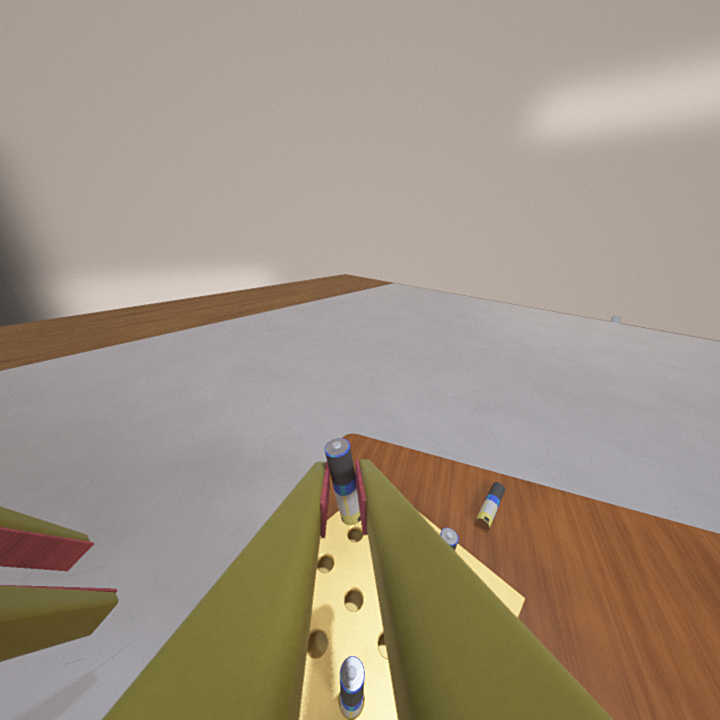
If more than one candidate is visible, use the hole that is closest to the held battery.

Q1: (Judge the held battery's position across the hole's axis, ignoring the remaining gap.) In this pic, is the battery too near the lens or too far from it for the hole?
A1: Too far

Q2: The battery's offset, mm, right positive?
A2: -1.7 mm

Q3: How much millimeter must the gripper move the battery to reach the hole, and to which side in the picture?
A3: 1.7 mm to the right

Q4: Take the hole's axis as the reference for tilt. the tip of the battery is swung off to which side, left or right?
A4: right

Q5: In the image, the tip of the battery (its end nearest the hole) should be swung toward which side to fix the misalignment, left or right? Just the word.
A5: left
